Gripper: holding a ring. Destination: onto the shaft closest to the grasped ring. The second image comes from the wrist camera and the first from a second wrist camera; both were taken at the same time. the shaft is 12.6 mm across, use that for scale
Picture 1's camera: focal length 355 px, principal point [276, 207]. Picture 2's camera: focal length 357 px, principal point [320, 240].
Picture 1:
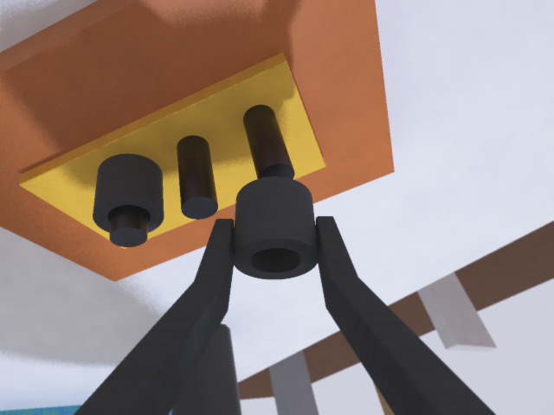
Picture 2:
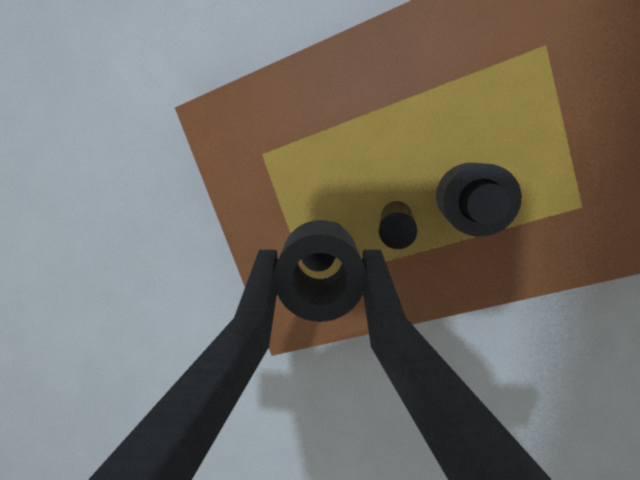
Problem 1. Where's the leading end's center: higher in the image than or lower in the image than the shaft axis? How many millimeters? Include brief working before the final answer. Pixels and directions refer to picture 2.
Leading end at [319, 257], shaft at [317, 254]
Gap along the axis ≈ 8.5 mm
Pushed straight on, it lands at [324, 250]
Its miss has a component of 4.6 px up in the image
Scale that way ≈ 2.77 px/mm
Offset = 4.6 / 2.77 = 1.7 mm
=> 1.7 mm higher
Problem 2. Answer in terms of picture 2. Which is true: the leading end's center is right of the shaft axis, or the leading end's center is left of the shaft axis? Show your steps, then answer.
Leading end at [319, 257], shaft at [317, 254]
Gap along the axis ≈ 8.5 mm
Pushed straight on, it lands at [324, 250]
Its miss has a component of 7.4 px right
Scale that way ≈ 2.82 px/mm
Offset = 7.4 / 2.82 = 2.6 mm
=> right
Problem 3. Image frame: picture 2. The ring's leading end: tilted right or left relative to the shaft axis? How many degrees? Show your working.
Leading end at [319, 257]
20 mm back along its center line: [319, 277]
If it were straight, that would be at [305, 276]
The difference has a component of 13.8 px right
At about 3.62 px/mm, that's 13.8 / 3.62 = 3.8 mm
Its rear end leans asin(3.8 / 20) = 11° that way, so its leading end points left
=> 11° left
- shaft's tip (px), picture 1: [276, 177]
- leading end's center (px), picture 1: [274, 201]
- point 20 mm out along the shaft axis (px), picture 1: [290, 225]
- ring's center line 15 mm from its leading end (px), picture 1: [275, 241]
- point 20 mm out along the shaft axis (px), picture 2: [303, 272]
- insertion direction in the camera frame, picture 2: [0.19, -0.22, 0.96]
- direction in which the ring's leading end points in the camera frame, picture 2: [0.00, -0.23, 0.97]
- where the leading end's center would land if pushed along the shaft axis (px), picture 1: [268, 181]
